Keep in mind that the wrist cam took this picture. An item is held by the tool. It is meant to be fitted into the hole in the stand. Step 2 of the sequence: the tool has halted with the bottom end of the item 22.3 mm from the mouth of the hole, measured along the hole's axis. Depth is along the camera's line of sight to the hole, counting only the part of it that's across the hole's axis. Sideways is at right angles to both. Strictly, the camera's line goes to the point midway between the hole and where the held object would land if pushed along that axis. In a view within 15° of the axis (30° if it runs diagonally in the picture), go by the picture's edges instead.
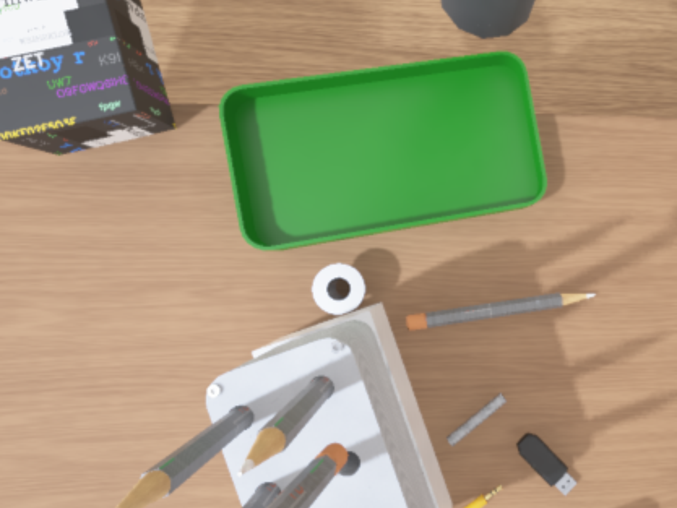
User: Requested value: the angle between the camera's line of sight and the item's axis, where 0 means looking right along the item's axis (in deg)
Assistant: 27°
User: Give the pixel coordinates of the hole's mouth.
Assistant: (347, 463)
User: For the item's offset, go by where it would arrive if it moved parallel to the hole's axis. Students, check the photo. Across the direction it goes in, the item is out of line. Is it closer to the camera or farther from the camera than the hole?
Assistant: Closer
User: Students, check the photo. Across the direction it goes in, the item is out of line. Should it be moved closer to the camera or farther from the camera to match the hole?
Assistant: Farther
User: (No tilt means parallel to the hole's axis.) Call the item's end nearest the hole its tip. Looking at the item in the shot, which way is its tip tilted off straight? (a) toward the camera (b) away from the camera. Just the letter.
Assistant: a
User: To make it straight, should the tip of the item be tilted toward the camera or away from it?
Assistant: The tip should be tilted 4° away from the camera.
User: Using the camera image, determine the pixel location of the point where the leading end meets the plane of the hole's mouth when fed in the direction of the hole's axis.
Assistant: (346, 436)
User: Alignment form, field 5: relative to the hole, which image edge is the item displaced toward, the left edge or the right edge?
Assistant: Left edge
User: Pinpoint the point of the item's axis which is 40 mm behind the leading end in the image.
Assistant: (294, 501)
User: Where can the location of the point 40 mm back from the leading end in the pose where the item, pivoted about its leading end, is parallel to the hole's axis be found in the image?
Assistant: (310, 500)
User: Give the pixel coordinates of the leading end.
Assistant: (335, 454)
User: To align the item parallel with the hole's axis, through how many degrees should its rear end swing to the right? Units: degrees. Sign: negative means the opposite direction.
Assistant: 6
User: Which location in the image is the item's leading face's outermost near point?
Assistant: (340, 445)
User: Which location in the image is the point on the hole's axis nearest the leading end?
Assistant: (337, 485)
